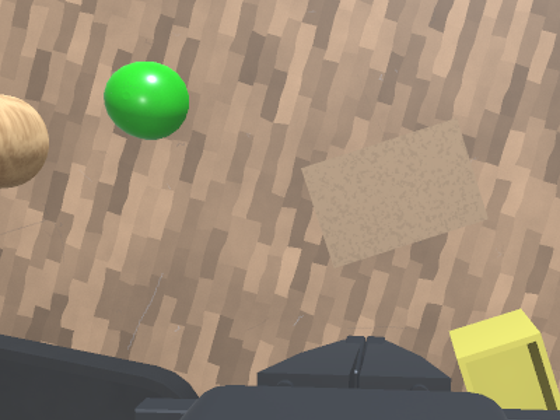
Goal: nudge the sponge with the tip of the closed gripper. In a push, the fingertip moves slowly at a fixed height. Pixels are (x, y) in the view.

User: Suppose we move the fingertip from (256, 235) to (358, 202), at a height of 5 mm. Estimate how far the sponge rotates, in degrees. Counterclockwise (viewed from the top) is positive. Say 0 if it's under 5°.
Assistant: 0

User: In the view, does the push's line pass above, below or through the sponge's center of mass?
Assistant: Through it

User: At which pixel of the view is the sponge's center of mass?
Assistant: (395, 191)

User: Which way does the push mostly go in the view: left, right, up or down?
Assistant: right
